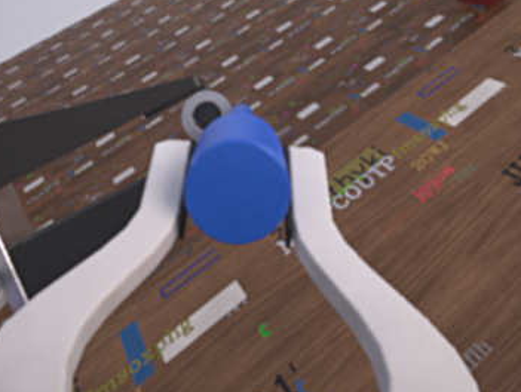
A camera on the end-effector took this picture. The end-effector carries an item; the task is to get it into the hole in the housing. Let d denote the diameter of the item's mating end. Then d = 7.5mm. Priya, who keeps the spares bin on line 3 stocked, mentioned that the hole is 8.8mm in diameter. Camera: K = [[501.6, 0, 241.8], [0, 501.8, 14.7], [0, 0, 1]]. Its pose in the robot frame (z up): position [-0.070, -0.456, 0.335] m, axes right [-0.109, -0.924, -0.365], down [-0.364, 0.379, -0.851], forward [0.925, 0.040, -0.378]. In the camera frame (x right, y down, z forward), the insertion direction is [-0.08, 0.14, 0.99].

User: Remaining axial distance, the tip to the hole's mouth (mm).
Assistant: Hard to tell from nearly end-on: about 0 to 6 mm. A look from the side would help.
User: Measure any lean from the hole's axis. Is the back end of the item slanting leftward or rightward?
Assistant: It slants leftward.
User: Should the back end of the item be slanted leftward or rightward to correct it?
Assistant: It should be slanted rightward.
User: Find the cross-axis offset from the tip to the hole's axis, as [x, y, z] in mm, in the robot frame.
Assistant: [0.2, 9.5, 3.9]
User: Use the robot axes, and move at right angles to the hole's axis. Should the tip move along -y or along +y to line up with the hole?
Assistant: +y
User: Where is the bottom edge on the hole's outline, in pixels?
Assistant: (207, 131)
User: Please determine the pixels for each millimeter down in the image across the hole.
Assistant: 3.3
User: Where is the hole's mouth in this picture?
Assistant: (207, 116)
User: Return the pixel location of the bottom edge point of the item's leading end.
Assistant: (241, 125)
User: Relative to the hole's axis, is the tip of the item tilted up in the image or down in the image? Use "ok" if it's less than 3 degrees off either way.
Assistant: Up
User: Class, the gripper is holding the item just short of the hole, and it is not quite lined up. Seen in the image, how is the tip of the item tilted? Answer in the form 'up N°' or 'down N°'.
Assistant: up 9.2°
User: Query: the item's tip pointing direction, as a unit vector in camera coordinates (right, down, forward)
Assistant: [0.01, -0.02, 1.00]
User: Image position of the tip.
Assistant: (241, 115)
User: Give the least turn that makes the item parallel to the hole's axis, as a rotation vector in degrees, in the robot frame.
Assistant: [3, 6, 8]
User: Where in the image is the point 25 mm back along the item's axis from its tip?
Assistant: (240, 137)
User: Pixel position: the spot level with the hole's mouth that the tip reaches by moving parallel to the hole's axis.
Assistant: (240, 115)
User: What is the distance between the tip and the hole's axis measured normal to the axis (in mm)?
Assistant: 10.3
